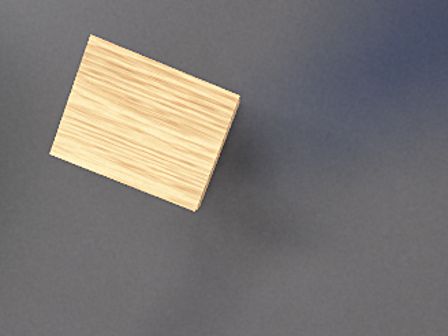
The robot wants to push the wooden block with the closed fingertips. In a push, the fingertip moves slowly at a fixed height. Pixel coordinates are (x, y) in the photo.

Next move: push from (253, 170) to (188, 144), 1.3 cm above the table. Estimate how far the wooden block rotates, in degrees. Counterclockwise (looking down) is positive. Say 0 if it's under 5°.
0
